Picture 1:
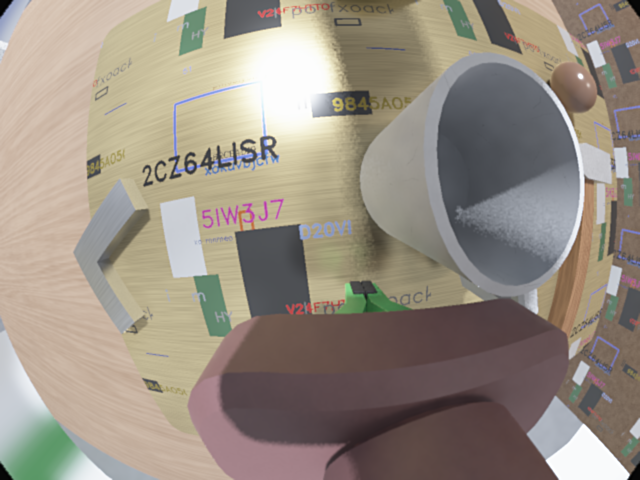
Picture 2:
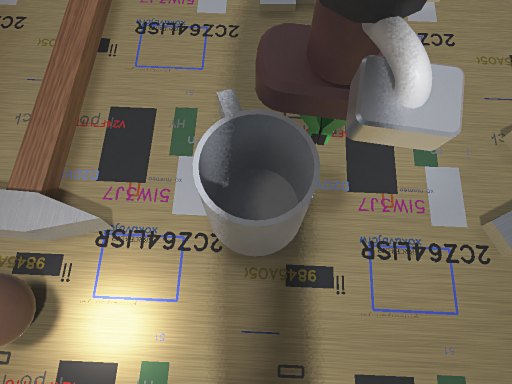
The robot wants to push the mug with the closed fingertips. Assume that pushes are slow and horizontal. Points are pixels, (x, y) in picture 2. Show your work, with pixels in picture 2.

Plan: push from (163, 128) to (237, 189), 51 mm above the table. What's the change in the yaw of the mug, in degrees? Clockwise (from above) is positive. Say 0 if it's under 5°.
Center of mass: (253, 185)
Looking along the push, its line passes 13 mm right of the center of mass.
Pushing on the right turns it counterclockwise.
Answer: -33
